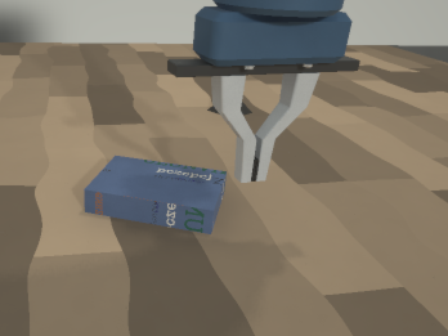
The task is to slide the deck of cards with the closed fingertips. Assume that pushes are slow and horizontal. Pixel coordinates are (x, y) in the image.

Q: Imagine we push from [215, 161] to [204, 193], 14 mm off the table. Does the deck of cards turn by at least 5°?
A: Yes.
